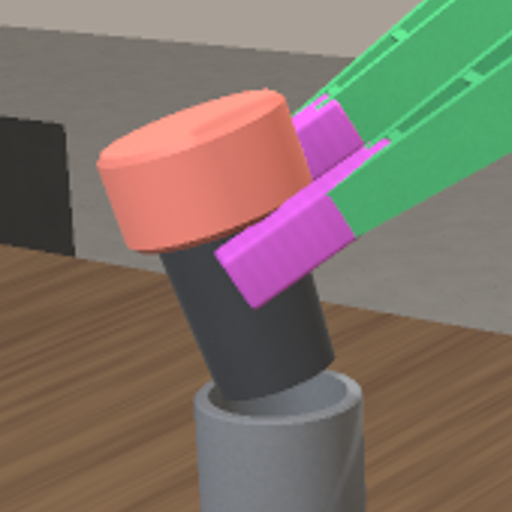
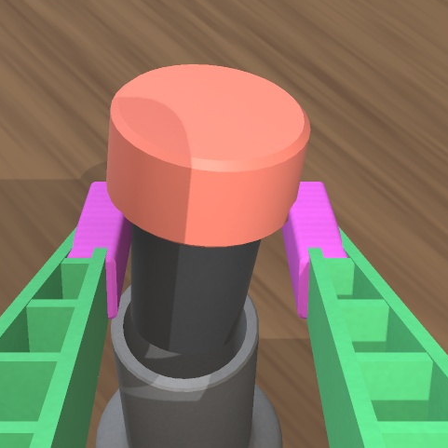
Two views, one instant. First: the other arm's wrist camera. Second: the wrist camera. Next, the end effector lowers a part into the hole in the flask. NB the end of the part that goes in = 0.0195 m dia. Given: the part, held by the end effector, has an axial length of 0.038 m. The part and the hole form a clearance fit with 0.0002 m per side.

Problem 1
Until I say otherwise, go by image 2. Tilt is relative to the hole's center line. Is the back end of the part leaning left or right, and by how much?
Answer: Right, 7°
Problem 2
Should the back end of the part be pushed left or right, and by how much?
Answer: Left, 7°
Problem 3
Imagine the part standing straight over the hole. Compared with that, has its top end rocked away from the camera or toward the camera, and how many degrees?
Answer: Away from the camera, 15 degrees.
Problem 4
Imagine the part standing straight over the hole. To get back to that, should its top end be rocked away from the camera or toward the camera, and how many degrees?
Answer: Toward the camera, 15 degrees.
